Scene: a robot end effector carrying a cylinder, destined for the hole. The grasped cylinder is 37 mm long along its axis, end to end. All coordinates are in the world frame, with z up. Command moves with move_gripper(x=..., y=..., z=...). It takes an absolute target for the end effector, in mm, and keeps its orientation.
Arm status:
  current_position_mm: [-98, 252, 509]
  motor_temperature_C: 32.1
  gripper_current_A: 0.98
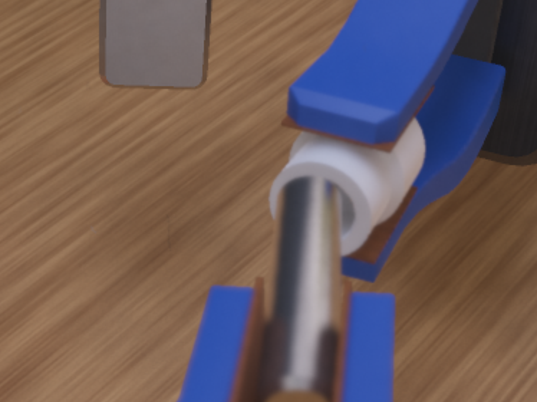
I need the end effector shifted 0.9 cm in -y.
move_gripper(x=-98, y=243, z=509)
